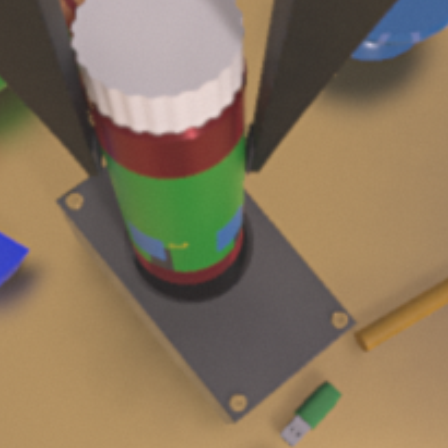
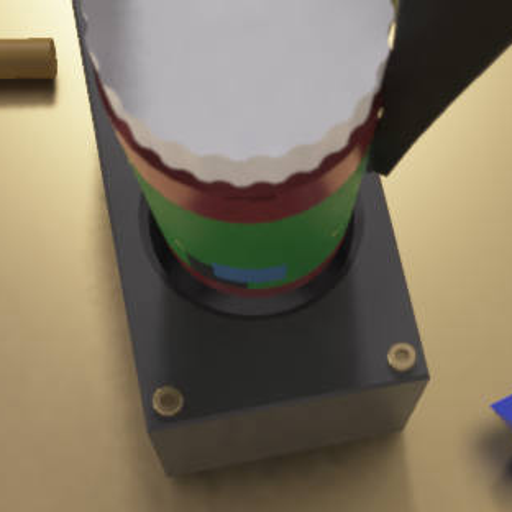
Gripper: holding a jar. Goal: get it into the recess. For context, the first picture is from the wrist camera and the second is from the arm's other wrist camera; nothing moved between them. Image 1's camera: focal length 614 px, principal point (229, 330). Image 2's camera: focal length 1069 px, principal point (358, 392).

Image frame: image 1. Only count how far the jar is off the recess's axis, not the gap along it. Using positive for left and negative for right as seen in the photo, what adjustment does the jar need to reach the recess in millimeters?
-1 mm

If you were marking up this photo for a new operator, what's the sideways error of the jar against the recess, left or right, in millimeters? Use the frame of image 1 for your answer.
Left, 1 mm

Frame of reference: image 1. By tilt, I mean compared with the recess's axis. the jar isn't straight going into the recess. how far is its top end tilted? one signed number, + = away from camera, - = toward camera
+10°

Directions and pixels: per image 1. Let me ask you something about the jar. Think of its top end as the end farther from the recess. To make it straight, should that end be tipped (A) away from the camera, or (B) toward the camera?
B

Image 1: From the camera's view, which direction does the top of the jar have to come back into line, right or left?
Right
